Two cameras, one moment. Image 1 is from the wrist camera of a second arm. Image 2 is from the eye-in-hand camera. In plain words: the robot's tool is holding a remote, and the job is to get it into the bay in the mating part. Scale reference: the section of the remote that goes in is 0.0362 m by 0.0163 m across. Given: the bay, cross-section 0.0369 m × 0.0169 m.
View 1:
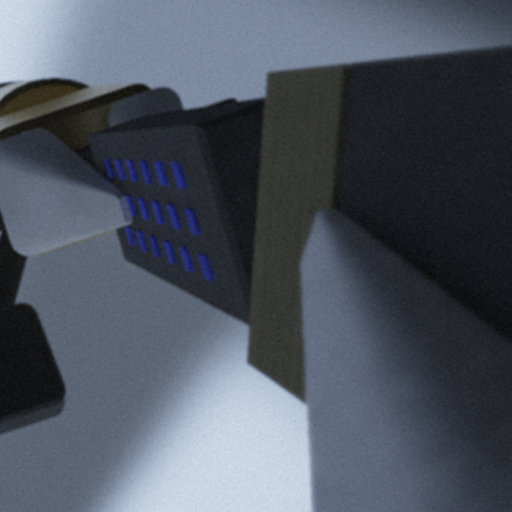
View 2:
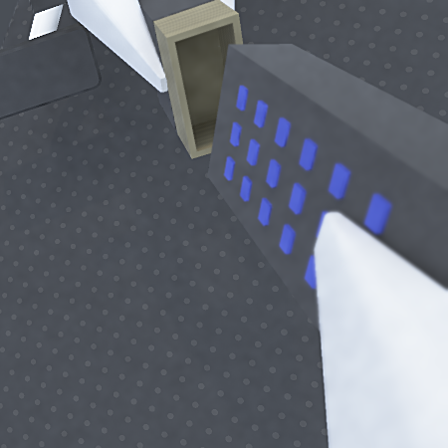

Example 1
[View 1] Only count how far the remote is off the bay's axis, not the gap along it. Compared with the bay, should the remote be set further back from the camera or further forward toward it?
Further forward
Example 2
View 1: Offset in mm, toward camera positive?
-2.7 mm
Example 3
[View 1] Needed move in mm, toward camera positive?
2.7 mm
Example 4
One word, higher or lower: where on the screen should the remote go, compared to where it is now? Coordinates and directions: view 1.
higher
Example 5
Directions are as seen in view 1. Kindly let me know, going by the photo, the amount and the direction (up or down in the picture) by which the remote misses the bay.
Down, 0.9 mm
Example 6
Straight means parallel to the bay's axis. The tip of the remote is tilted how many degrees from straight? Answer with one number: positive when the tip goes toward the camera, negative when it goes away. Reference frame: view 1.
+2°
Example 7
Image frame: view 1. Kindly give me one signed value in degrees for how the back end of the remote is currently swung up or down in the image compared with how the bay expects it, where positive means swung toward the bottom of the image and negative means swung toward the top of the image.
+2°
